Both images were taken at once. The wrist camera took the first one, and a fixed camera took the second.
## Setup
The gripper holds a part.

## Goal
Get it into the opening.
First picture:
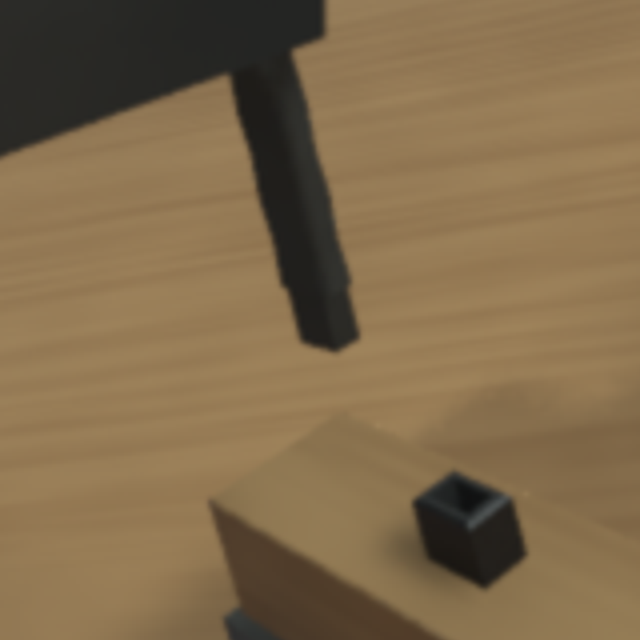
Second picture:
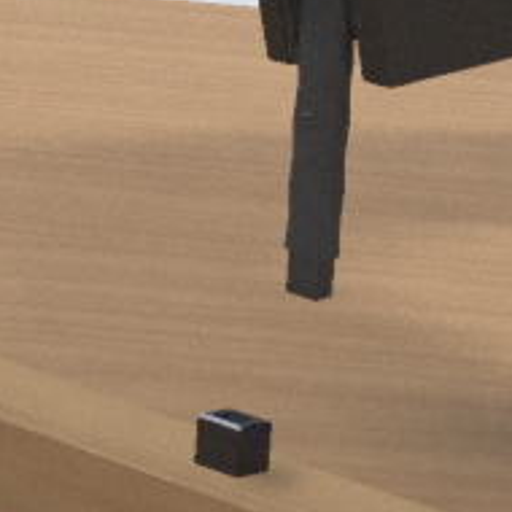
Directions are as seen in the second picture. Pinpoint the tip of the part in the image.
(308, 294)

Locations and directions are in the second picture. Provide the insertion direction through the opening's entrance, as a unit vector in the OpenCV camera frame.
[-0.10, 0.97, 0.20]

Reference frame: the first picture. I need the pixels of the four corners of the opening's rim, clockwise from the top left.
(427, 495), (452, 477), (493, 495), (468, 515)

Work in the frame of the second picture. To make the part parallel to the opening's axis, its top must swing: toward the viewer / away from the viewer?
away

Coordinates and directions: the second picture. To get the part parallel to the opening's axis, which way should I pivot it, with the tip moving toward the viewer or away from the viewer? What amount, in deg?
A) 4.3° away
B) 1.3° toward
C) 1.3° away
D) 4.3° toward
D

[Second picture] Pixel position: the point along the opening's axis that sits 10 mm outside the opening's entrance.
(240, 344)

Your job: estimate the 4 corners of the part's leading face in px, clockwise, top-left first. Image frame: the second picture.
(285, 291), (301, 287), (332, 297), (316, 302)

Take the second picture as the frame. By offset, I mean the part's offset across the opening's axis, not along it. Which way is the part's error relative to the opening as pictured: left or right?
Right

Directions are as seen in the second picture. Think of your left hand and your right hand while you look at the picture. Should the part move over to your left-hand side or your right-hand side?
It should move over to the left-hand side.

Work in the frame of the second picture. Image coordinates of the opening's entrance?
(235, 417)

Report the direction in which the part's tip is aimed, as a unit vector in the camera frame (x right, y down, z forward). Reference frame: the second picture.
[-0.09, 0.96, 0.27]

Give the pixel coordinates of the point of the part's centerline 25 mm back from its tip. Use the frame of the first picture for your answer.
(268, 94)

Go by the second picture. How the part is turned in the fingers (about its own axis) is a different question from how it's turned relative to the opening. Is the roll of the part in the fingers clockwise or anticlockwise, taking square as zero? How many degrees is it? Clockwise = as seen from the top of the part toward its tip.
Can't tell exactly from this view: somewhere between 11.0° clockwise and 18.0° anticlockwise. I'd look again from closer, or from another side.

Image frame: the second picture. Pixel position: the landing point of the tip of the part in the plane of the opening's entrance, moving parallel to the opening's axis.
(298, 423)

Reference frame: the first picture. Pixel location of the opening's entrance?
(460, 495)

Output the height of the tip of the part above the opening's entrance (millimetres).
17.7 mm

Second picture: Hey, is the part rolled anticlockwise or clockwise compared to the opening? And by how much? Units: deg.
Hard to tell from this view: somewhere between 6.0° clockwise and 23.0° anticlockwise. I'd look again from closer, or from another side.

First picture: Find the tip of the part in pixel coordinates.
(330, 341)

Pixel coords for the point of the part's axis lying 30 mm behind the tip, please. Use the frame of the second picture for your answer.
(324, 74)

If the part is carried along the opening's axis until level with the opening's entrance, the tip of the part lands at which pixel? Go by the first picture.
(376, 501)

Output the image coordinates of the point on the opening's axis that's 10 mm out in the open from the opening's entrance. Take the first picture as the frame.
(435, 404)
